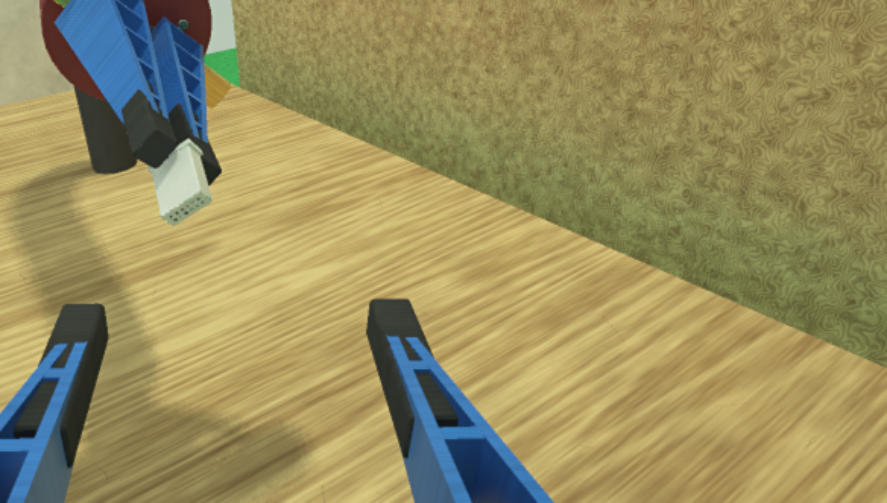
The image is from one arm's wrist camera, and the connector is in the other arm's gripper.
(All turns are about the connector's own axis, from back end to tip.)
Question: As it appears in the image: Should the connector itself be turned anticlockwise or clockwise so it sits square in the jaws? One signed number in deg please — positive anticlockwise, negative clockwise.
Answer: 11.5
